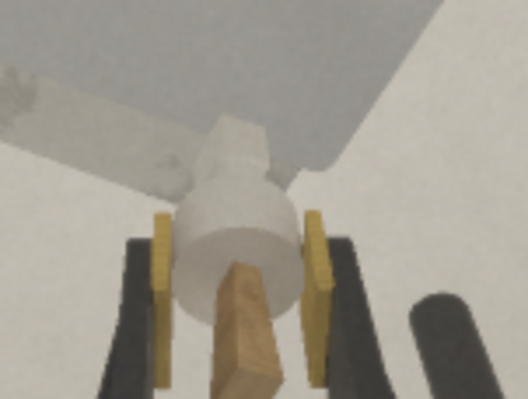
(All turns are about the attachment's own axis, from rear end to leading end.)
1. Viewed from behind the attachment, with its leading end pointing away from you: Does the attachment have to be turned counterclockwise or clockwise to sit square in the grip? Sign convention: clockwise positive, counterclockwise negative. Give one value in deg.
-23
